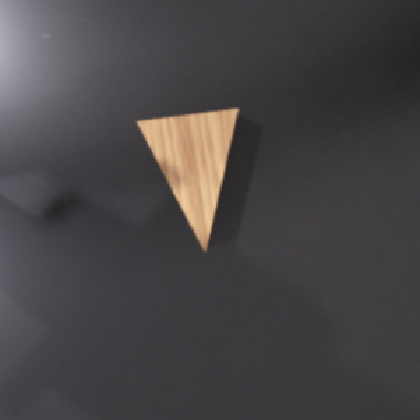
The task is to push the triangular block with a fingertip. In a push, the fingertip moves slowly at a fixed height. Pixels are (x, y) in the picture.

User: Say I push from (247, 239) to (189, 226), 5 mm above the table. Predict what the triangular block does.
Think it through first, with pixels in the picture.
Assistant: In the picture, it goes mostly left.
The center of mass is at (194, 161).
The push's line passes below the center of mass.
Pushing left, below the center of mass, turns it clockwise.
Answer: It slides, and turns clockwise by about 30° (seen from above).
